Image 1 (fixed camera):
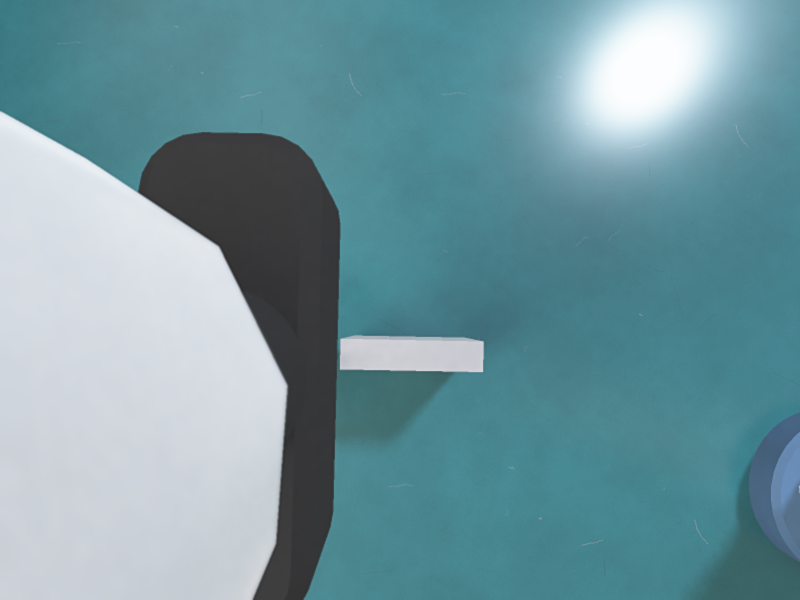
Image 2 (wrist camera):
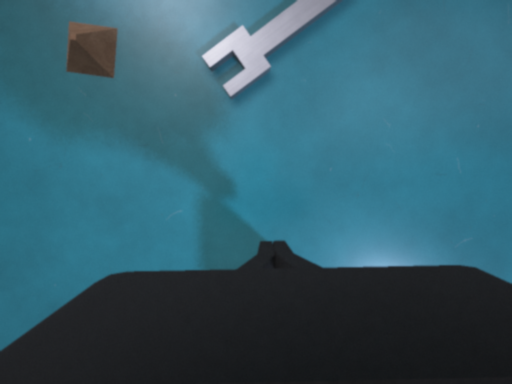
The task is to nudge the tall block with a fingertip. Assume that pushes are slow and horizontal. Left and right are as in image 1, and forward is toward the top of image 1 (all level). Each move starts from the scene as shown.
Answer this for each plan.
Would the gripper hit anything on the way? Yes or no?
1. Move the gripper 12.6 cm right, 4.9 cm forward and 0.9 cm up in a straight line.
Yes
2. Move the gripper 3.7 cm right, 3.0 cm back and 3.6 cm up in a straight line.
Yes
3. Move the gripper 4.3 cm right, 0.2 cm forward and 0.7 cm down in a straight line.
Yes
